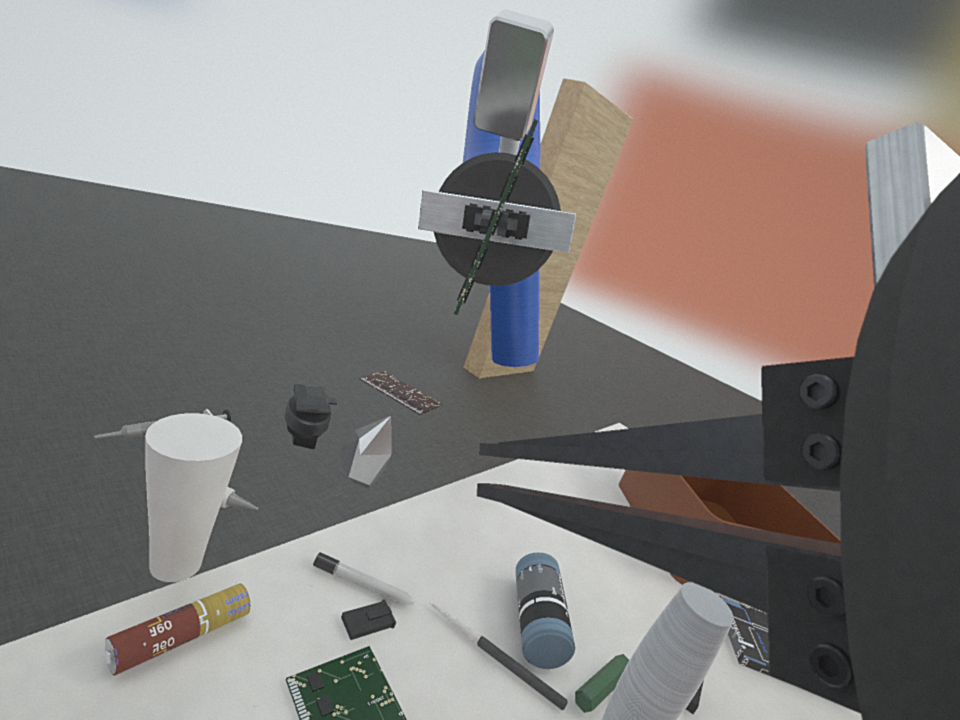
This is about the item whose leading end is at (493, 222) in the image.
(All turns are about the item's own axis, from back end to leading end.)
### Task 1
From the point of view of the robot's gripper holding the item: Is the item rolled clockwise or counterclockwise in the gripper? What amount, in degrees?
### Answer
counterclockwise, 14.4 deg

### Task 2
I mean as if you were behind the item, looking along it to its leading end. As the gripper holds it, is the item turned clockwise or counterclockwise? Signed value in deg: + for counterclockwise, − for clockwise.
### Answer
14.4
